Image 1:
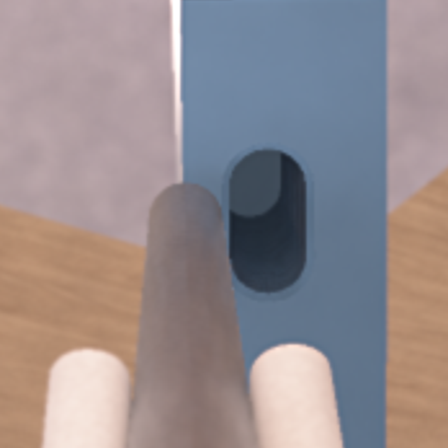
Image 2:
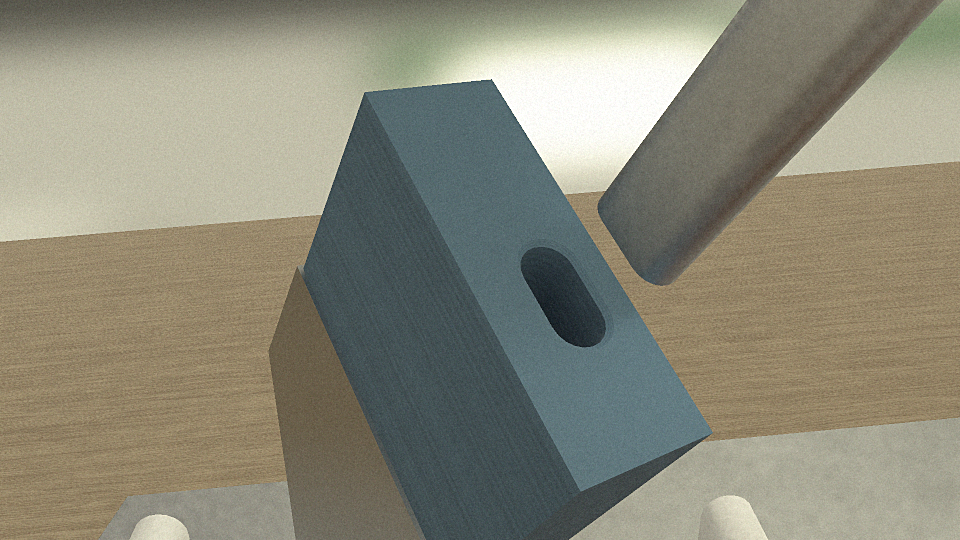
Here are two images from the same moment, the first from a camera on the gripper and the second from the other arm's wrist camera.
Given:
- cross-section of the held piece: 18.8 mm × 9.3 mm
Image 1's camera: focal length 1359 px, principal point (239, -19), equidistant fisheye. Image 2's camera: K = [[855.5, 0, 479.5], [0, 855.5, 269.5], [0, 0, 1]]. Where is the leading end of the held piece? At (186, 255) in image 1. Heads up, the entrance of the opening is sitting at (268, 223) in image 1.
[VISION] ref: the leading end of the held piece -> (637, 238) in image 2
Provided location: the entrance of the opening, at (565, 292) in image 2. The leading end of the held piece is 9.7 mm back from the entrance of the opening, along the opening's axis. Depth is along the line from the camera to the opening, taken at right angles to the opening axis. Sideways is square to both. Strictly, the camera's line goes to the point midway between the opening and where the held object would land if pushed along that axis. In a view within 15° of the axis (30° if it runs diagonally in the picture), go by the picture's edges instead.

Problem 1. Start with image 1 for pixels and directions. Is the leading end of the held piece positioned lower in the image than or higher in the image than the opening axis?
Lower
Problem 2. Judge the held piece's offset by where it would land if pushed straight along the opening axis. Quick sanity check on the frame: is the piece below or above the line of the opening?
Below
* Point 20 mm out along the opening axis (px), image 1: (279, 261)
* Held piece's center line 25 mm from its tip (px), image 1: (188, 311)
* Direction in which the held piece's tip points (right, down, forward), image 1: [-0.04, -0.05, 1.00]
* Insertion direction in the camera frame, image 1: [-0.04, -0.05, 1.00]
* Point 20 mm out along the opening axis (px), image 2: (623, 219)
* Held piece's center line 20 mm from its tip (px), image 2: (704, 158)
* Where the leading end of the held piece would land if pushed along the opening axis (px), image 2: (610, 270)
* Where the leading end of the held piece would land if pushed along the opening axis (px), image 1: (186, 237)
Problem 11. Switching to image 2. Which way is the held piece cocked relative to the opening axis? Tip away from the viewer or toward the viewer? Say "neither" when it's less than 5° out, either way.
neither
